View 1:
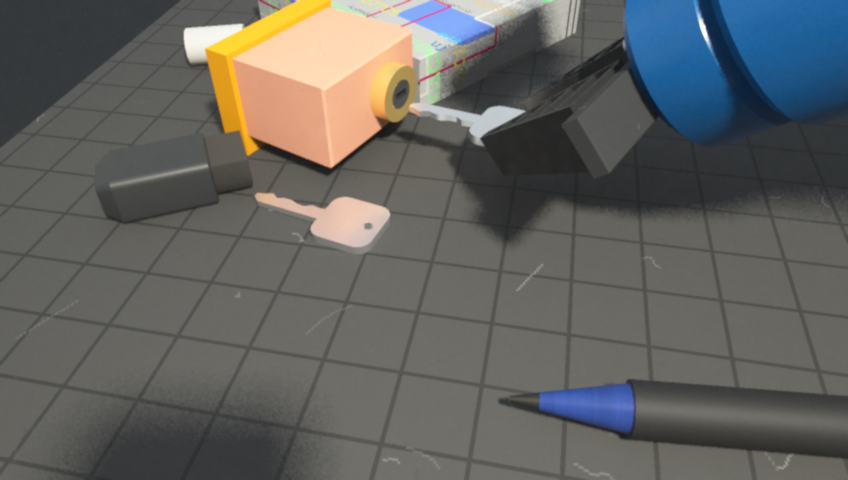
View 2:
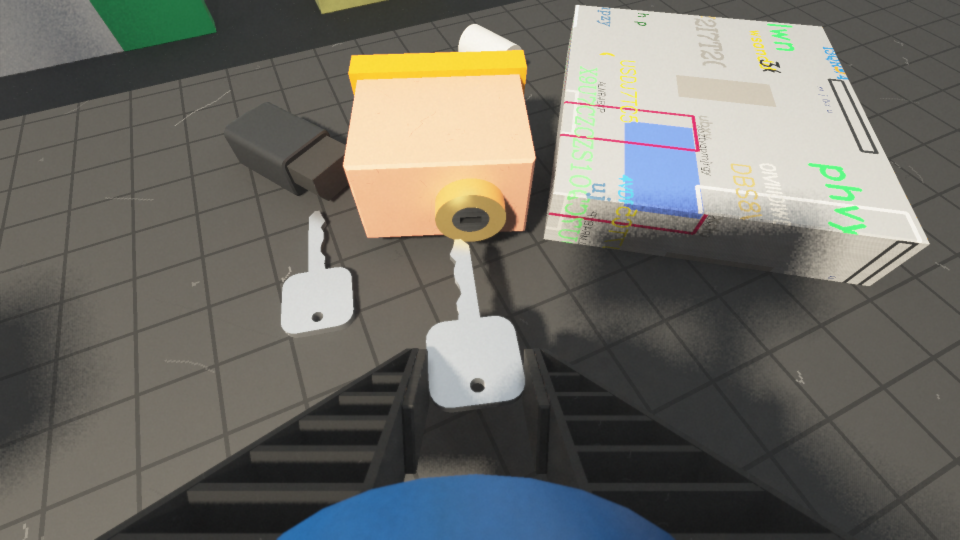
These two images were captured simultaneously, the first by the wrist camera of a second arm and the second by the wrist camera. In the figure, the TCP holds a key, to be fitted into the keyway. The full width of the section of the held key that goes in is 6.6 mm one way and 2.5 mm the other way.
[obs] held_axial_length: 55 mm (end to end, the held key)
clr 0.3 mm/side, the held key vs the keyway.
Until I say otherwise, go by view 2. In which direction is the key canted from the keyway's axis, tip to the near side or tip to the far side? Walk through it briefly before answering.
Tip at (457, 241)
50 mm back along its center line: (477, 386)
If it were straight, that would be at (464, 391)
The difference has a component of 3.5 px to the near side
At about 1.25 px/mm, that's 3.5 / 1.25 = 2.8 mm
Its back end leans asin(2.8 / 50) = 3° that way, so its tip points to the far side
So: far side
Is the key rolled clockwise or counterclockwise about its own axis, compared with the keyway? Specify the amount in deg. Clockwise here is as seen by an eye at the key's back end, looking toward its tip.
0°
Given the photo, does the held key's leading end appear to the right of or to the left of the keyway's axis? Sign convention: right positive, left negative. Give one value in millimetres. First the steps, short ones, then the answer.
Tip at (457, 241), keyway at (470, 219)
Gap along the axis ≈ 7.8 mm
Pushed straight in, it lands at (457, 223)
Its miss has a component of 13.8 px left
Scale that way ≈ 2.96 px/mm
Offset = 13.8 / 2.96 = 4.7 mm
So: -4.7
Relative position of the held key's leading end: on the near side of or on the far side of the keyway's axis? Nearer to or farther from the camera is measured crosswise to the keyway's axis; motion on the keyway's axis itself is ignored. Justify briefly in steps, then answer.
View 2: tip at (457, 241), keyway at (470, 219)
View 1: tip at (410, 107), keyway at (401, 94)
Let g be the gap along the axis, d the offset away from view 2's camera, and s the offset to the right in view 2
s ≈ -4.7 mm
In view 2 it looks 6.9 mm out along the axis: 0.76 g + 0.65 d + 0.01 s = 6.9
In view 1 it looks 4.0 mm across the axis (down is positive): 0.82 d - 0.58 s = 4.0
Solving: g = 7.8 mm, d = 1.6 mm
So: far side
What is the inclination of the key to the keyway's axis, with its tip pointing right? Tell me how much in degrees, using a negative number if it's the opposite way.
-4
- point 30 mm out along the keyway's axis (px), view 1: (463, 113)
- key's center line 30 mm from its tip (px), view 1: (477, 122)
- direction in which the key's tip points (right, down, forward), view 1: [-0.87, -0.26, 0.41]
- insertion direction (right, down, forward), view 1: [-0.84, -0.34, 0.42]
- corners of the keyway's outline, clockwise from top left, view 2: (459, 217), (481, 216), (481, 222), (460, 223)
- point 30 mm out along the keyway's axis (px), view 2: (475, 296)
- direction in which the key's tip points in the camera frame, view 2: [-0.13, -0.79, 0.60]
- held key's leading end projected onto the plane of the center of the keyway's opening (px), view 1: (394, 102)
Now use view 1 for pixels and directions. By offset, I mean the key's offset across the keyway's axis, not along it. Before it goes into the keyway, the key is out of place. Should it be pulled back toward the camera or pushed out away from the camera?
Pushed out
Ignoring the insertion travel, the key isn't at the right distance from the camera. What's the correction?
Move it farther from the camera.
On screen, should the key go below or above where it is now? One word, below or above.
above
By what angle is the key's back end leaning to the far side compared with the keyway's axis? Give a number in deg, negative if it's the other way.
1
